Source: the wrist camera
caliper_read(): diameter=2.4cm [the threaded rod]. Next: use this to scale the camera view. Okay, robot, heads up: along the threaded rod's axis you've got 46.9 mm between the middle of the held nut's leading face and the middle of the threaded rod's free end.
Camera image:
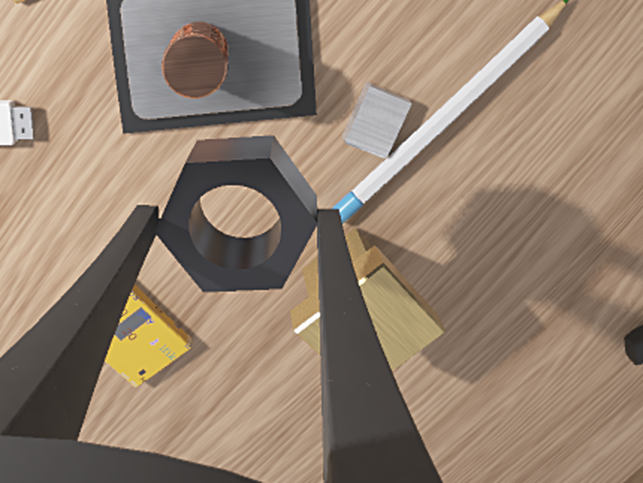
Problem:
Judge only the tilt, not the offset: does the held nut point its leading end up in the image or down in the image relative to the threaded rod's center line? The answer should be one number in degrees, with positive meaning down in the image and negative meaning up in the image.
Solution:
-1
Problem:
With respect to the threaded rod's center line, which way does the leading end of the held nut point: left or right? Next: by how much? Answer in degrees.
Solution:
right, 7 degrees
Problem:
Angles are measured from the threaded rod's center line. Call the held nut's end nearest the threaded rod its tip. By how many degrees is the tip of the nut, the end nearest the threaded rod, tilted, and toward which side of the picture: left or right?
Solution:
7° to the right
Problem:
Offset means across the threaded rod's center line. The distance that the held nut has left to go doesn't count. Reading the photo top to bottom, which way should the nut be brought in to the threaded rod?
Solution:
Toward the top
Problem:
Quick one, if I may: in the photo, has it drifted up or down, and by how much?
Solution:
Down, 31.5 mm
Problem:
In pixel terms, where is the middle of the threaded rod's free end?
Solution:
[194, 66]
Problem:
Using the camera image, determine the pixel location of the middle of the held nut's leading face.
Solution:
[241, 199]
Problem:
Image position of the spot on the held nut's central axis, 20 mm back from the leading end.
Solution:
[234, 228]
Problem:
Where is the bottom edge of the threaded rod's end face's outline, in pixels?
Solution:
[195, 97]
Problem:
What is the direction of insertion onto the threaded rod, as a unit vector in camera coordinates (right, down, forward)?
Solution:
[-0.13, -0.30, 0.95]
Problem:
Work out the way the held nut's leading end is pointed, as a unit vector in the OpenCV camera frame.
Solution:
[-0.01, -0.31, 0.95]
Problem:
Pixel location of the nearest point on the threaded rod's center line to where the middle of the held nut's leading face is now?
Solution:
[185, 96]
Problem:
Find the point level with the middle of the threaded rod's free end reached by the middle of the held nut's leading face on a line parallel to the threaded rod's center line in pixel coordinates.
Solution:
[239, 151]
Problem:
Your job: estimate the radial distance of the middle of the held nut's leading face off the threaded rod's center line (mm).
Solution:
34.8 mm
